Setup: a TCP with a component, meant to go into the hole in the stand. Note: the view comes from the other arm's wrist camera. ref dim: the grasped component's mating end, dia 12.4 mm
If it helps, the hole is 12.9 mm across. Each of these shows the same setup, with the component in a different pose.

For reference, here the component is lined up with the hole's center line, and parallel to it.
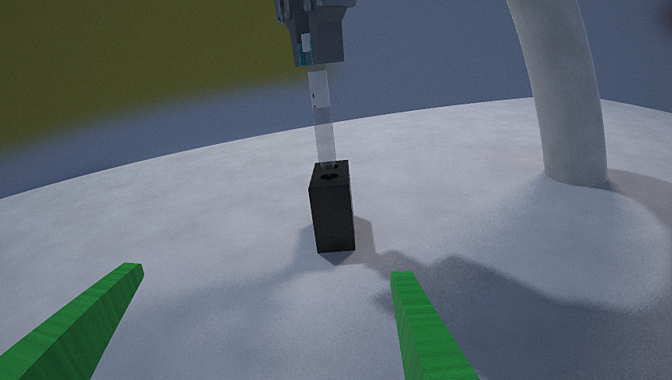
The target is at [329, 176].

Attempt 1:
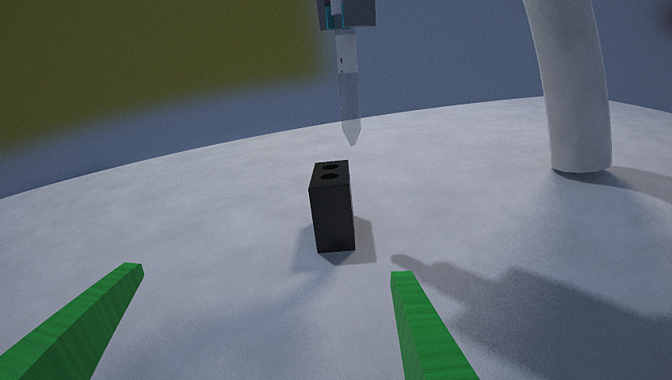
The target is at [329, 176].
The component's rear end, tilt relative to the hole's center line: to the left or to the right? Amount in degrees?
2 degrees right

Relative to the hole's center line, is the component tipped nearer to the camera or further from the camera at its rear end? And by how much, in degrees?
2 degrees nearer

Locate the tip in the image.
[352, 145]

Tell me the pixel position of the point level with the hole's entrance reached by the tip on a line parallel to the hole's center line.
[355, 176]

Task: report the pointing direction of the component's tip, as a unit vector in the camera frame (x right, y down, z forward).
[0.07, 0.92, 0.38]

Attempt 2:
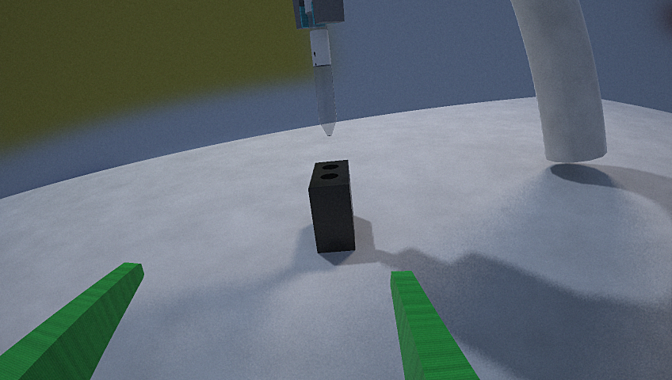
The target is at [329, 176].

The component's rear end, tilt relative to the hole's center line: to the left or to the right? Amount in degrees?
1 degree right

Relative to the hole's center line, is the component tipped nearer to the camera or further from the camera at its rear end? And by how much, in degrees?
5 degrees further

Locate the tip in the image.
[329, 135]

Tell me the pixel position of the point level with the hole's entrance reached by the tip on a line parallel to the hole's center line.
[333, 174]

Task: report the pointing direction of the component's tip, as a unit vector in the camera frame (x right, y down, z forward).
[0.10, 0.96, 0.27]

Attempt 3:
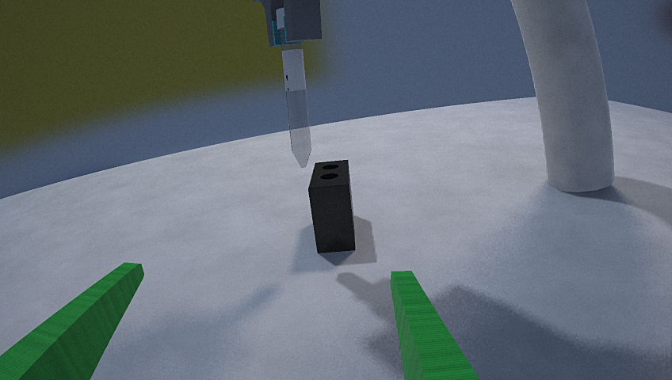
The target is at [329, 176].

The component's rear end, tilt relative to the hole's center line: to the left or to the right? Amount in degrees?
2 degrees right

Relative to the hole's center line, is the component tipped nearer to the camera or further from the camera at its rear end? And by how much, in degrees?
0 degrees

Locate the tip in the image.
[303, 167]

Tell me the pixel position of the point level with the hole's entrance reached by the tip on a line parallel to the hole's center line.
[306, 190]

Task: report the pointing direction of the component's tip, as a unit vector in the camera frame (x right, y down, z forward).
[0.07, 0.94, 0.34]

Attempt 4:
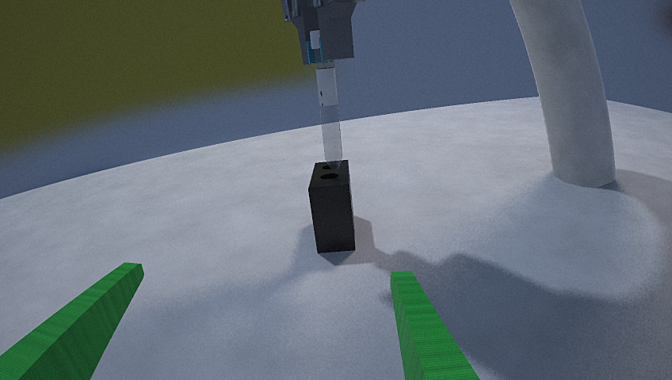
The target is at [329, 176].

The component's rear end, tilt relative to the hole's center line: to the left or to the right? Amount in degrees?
1 degree right

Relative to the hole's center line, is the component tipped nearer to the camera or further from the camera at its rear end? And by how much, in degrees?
2 degrees nearer

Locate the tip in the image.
[335, 172]

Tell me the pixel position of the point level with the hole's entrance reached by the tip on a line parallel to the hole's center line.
[335, 175]

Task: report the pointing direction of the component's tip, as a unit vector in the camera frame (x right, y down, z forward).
[0.09, 0.92, 0.39]

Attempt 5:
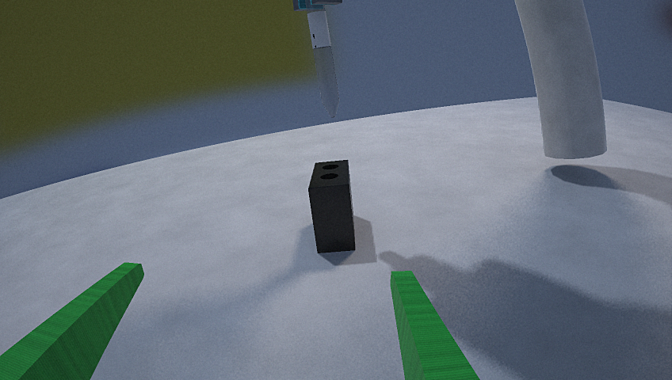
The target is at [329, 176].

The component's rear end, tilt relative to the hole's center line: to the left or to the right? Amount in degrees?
3 degrees left

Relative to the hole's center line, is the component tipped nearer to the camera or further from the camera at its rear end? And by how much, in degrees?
0 degrees

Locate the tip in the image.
[333, 117]

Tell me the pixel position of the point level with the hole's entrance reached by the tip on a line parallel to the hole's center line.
[339, 173]

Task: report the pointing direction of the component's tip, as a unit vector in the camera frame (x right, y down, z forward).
[0.15, 0.93, 0.34]
